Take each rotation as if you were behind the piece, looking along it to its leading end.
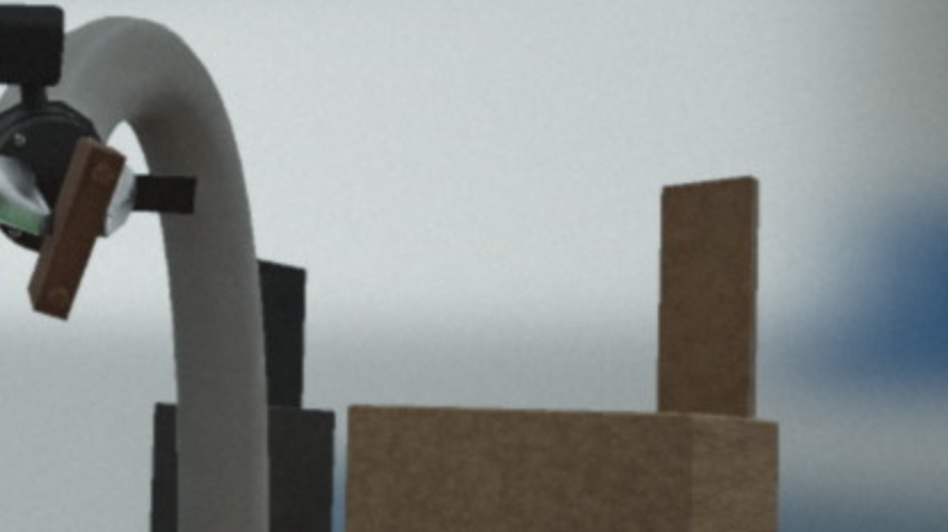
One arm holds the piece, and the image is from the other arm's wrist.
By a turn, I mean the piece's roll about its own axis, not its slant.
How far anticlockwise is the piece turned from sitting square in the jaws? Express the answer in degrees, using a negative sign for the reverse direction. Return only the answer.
+15

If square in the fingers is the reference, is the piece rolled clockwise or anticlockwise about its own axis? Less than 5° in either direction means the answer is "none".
Anticlockwise
